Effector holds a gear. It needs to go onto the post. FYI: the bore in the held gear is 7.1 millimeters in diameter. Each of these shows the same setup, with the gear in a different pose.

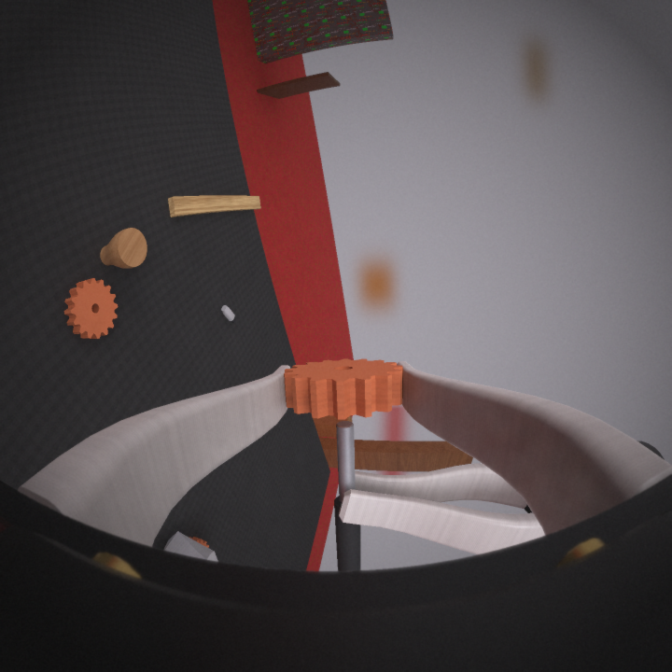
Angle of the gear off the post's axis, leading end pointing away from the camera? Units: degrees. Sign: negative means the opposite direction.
0
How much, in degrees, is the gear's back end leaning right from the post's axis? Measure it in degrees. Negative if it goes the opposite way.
0
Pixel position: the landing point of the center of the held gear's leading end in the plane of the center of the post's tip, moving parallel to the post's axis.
(345, 423)

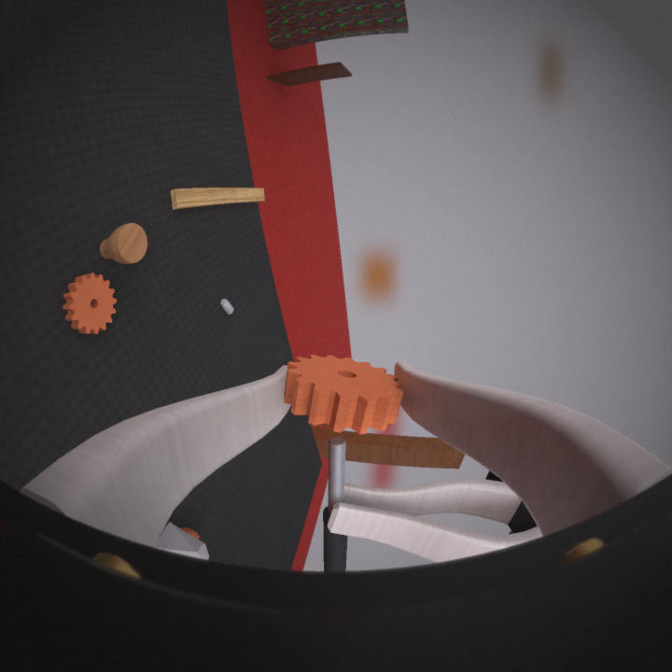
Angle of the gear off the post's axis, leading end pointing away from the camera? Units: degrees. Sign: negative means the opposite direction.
6
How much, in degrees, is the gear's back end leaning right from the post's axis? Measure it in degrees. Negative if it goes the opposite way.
9
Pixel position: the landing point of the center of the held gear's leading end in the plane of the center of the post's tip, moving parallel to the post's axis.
(340, 440)

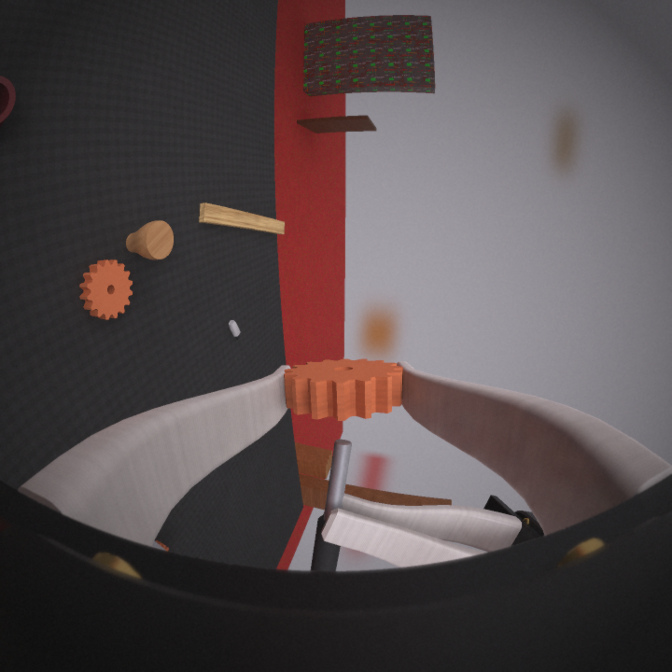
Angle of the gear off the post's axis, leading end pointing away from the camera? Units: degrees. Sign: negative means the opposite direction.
9
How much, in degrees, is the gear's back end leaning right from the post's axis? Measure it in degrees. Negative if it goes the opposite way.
-9
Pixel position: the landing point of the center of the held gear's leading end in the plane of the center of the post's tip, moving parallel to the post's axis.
(338, 441)

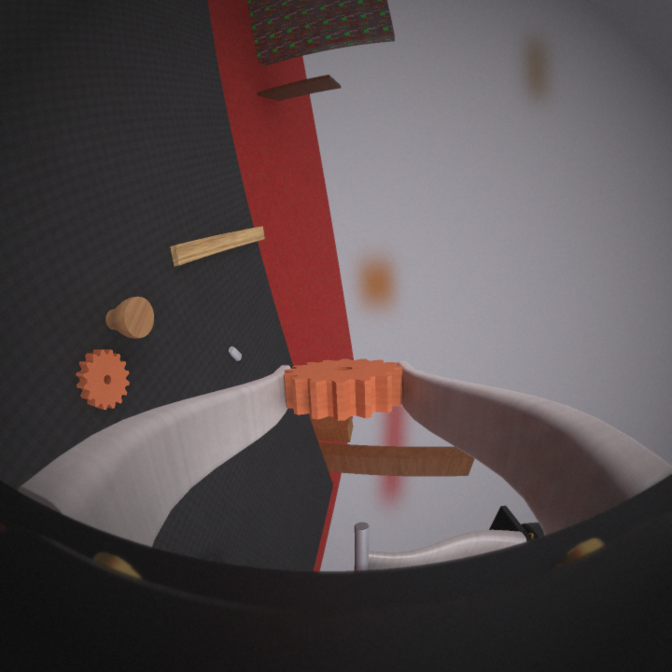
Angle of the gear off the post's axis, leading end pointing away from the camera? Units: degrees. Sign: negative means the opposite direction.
0
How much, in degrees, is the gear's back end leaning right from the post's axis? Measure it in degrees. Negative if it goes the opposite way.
0
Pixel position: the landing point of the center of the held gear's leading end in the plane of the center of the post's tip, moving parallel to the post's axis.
(348, 526)

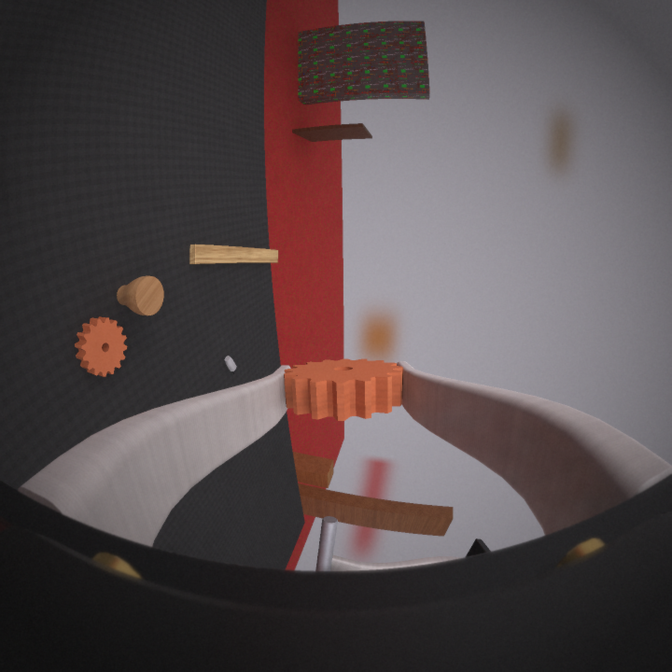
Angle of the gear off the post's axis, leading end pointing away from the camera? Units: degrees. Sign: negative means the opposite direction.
10
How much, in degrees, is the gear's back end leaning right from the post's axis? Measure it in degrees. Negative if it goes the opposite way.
-8
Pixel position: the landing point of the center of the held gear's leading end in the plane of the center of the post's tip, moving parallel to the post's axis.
(328, 525)

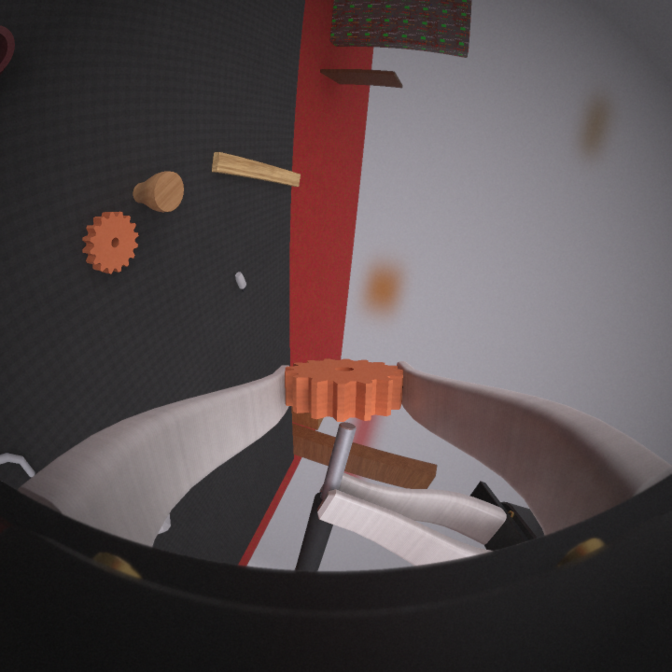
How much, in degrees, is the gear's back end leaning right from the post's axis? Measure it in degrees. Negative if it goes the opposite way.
-12
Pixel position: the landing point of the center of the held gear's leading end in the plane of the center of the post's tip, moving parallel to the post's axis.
(337, 423)

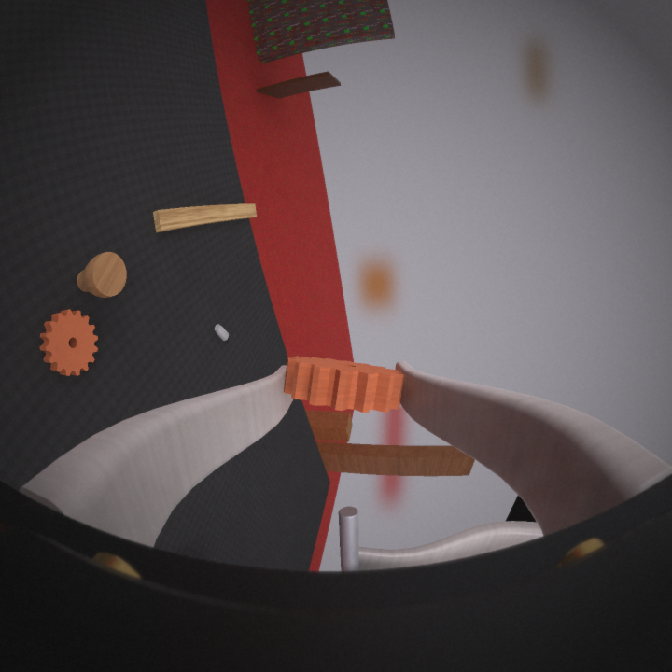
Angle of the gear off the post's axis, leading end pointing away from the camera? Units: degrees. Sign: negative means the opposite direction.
-5
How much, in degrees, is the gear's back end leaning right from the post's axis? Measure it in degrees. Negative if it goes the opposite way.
10
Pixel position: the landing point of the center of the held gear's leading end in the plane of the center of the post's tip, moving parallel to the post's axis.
(344, 474)

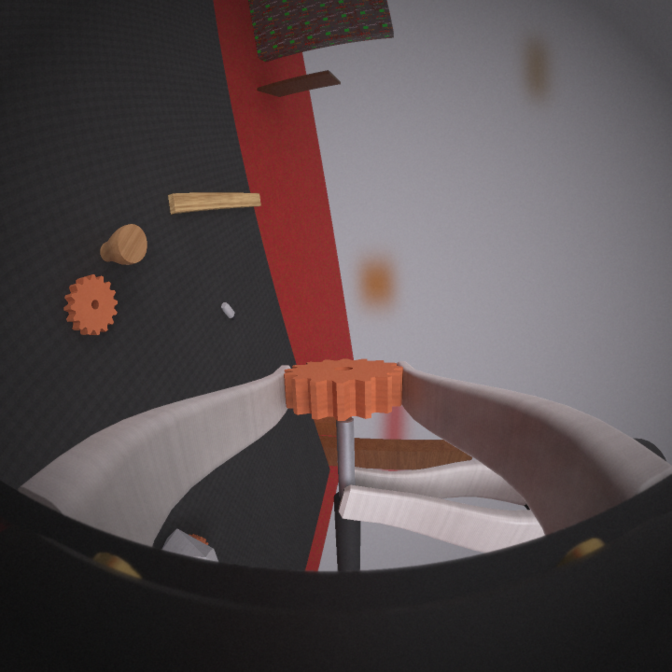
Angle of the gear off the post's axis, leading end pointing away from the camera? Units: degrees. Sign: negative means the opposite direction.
0
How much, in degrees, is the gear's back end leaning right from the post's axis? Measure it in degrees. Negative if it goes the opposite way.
0
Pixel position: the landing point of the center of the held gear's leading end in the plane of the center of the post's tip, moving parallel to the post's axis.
(344, 418)
